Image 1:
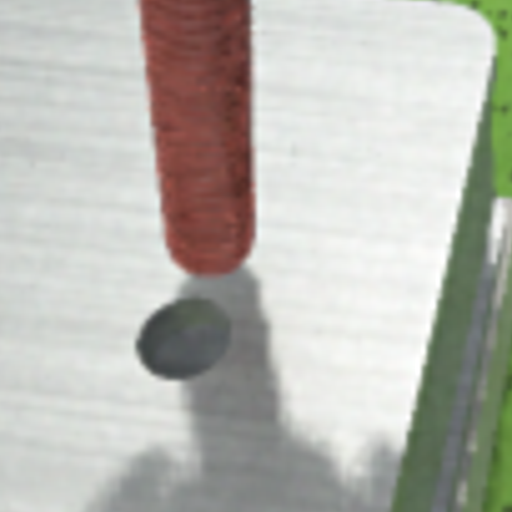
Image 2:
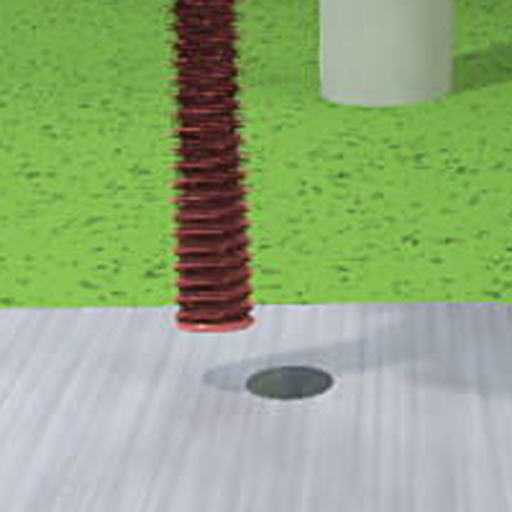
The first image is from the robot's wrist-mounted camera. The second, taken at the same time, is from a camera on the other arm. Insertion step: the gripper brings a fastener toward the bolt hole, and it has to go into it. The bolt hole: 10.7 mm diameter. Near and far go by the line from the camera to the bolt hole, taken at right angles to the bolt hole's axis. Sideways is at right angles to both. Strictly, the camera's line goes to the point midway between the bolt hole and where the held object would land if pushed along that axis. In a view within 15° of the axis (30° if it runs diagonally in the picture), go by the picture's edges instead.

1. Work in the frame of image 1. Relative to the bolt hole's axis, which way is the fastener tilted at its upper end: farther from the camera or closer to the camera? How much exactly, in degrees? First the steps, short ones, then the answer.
Tip at (210, 242)
30 mm back along its center line: (200, 71)
If it were straight, that would be at (143, 62)
The difference has a component of 24.1 px closer to the camera
At about 7.61 px/mm, that's 24.1 / 7.61 = 3.2 mm
Its upper end leans asin(3.2 / 30) = 6° that way, so its tip points farther from the camera
So: 6° closer
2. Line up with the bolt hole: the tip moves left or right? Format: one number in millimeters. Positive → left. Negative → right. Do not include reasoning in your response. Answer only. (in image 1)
6.5
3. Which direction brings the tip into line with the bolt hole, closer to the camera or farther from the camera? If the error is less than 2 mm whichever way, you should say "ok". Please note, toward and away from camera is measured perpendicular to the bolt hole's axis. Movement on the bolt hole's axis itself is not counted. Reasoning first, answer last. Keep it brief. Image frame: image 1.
Image 1: tip at (210, 242), bolt hole at (184, 337)
Image 2: tip at (214, 326), bolt hole at (289, 382)
Let g be the gap along the axis, d the offset away from image 1's camera, and s the offset to the right in image 1
s ≈ 6.5 mm
In image 1 it looks 8.6 mm out along the axis: 0.56 g + 0.83 d - 0.03 s = 8.6
In image 2 it looks 7.0 mm out along the axis: 0.92 g - 0.2 d + 0.33 s = 7.0
Solving: g = 6.6 mm, d = 6.1 mm
So: closer
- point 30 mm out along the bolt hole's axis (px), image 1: (112, 176)
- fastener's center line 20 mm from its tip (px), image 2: (209, 155)
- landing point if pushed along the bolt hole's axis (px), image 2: (217, 377)
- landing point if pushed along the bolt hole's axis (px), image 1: (222, 274)
